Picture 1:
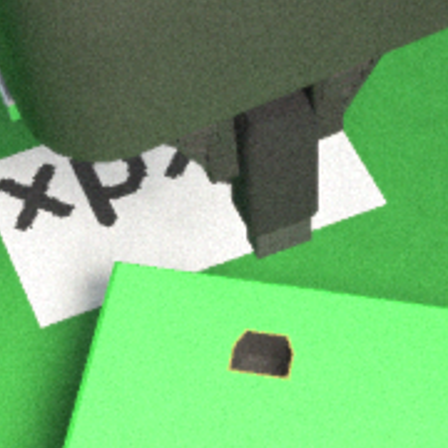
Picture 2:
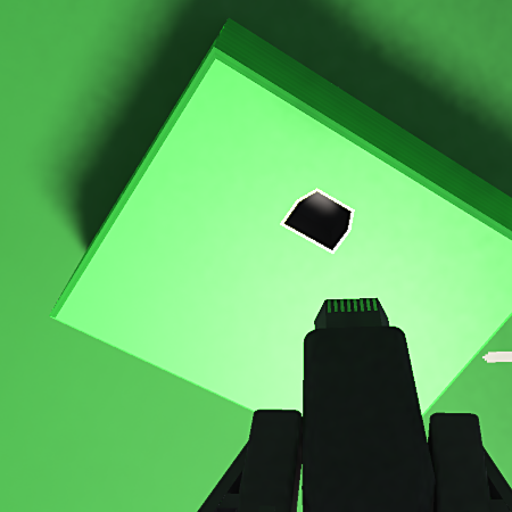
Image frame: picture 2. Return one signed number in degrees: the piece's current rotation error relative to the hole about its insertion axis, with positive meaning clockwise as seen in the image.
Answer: -34
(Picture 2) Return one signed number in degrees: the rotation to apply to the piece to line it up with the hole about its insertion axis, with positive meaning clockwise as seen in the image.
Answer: 34
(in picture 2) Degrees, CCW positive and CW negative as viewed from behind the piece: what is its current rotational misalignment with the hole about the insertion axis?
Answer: 34°
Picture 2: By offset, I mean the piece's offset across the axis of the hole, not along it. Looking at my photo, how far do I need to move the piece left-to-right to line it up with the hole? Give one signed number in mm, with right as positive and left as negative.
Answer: -4.5 mm
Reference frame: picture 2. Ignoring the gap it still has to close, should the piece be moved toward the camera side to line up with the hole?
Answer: No
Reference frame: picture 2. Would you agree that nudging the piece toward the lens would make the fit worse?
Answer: Yes
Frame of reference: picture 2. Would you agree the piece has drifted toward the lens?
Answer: Yes
